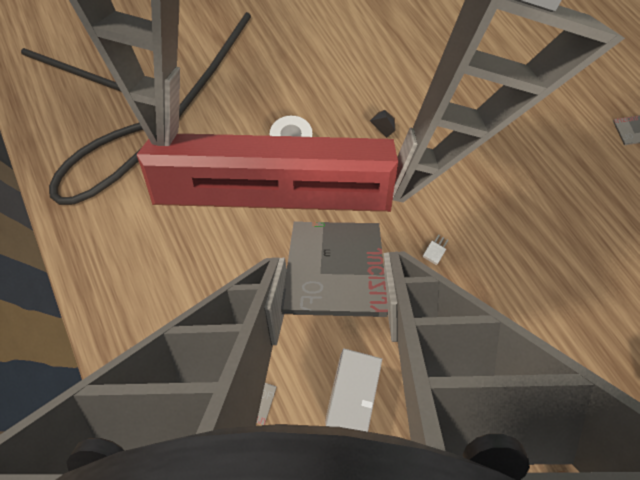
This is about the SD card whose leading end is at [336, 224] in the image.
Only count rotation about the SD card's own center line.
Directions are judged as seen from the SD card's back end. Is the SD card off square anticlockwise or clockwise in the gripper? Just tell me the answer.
clockwise
